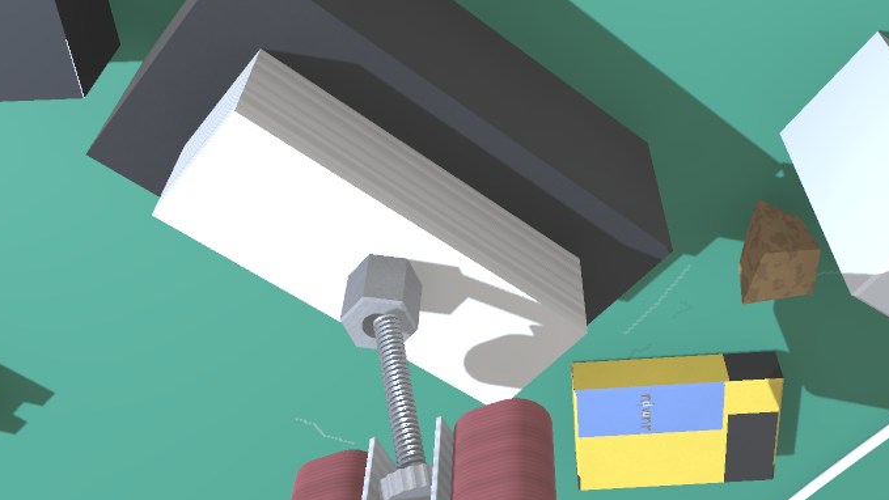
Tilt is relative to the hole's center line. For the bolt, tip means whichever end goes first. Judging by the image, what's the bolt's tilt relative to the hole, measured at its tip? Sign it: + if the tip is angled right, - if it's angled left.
-15.5°
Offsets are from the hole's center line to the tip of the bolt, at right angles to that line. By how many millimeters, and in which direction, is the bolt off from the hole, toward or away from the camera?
2.1 mm toward the camera
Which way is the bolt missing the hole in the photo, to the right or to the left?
It's missing it to the right.
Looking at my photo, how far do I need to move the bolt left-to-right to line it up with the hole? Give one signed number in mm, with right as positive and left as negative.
-1.0 mm
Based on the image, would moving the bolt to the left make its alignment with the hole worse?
No
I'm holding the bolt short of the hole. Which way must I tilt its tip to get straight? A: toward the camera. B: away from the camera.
B
